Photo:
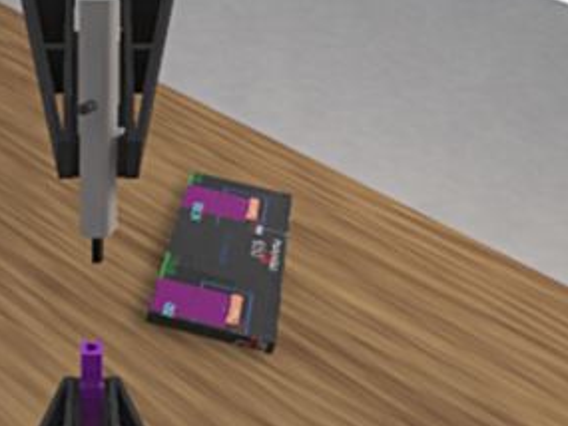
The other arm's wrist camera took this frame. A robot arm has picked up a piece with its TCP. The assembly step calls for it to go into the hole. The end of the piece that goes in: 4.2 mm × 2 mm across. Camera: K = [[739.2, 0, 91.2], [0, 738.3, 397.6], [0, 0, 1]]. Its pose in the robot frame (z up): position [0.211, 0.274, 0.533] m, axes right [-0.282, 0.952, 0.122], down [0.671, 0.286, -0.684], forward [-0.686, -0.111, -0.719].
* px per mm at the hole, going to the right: 4.1
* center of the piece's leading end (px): [98, 261]
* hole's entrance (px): [91, 347]
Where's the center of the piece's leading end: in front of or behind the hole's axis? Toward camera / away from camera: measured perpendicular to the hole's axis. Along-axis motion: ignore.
in front
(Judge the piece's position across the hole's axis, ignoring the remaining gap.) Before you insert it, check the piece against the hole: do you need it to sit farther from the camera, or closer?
Farther
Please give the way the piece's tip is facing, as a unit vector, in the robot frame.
[0.27, 0.20, -0.94]
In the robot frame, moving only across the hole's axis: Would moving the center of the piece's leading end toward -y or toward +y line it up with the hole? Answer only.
-y
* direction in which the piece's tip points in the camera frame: [0.00, 0.88, 0.47]
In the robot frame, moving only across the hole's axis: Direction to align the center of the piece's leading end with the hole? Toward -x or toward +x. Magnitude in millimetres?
3.0 mm -x
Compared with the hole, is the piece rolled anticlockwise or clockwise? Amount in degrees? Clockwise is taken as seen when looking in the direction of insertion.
Can't tell exactly from this view: somewhere between 26 deg clockwise and 24 deg anticlockwise. I'd look again from closer, or from another side.
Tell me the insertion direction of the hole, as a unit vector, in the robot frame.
[0.27, 0.20, -0.94]
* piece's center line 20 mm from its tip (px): [98, 169]
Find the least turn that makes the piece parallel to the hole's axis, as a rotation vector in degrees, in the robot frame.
[0, 0, 0]
